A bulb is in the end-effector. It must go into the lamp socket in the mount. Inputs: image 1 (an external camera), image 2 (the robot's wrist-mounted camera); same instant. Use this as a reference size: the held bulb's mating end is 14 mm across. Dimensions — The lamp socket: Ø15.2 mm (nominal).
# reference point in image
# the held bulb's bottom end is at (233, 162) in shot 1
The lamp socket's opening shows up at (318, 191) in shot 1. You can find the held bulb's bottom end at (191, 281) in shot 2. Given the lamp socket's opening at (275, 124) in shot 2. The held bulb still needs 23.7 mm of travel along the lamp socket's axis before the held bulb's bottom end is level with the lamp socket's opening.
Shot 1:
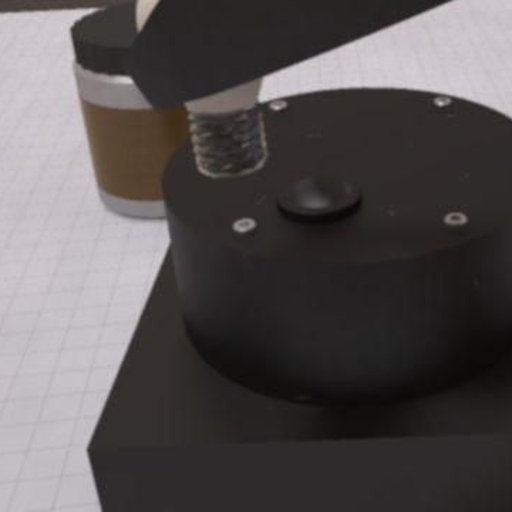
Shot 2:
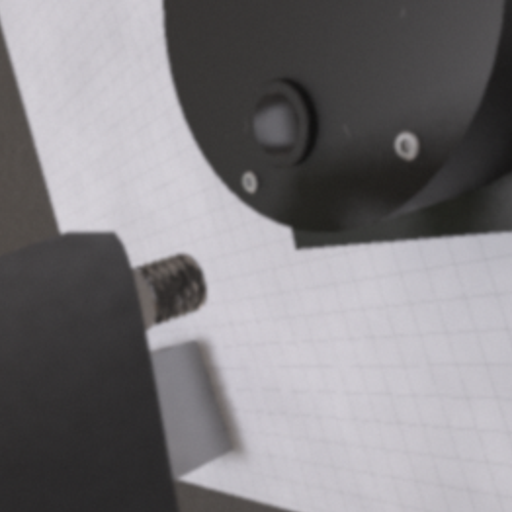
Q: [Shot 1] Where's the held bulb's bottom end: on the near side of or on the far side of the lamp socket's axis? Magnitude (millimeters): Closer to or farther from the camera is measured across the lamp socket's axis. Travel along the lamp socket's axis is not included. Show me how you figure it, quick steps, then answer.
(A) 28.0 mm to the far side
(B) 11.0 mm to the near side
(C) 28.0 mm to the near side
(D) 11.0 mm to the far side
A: Shot 1: leading end at (233, 162), lamp socket at (318, 191)
Shot 2: leading end at (191, 281), lamp socket at (275, 124)
Let g be the gap along the axis, d the offset away from shot 1's camera, and s the offset to the right in shot 1
s ≈ -17.5 mm
In shot 1 it looks 7.1 mm out along the axis: 0.88 g + 0.48 d + 0.02 s = 7.1
In shot 2 it looks 31.5 mm across the axis (down is positive): -0.97 d - 0.25 s = 31.5
Solving: g = 23.7 mm, d = -28.0 mm
Final answer: C
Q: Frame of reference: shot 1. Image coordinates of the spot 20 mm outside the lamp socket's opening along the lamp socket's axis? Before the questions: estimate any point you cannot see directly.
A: (312, 114)
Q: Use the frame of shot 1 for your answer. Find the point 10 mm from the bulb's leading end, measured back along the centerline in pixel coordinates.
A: (225, 116)
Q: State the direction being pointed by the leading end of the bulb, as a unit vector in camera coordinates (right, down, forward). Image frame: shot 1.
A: [0.04, 0.88, 0.47]
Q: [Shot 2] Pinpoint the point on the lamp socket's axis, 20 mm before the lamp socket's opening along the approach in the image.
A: (206, 137)
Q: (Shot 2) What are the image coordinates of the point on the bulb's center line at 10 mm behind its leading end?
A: (153, 293)
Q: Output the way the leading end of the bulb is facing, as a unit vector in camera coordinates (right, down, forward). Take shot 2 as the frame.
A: [0.83, -0.22, 0.51]
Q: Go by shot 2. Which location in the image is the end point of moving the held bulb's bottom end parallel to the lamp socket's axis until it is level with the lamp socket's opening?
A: (268, 256)
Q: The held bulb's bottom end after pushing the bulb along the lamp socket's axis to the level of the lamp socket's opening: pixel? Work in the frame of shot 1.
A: (245, 263)
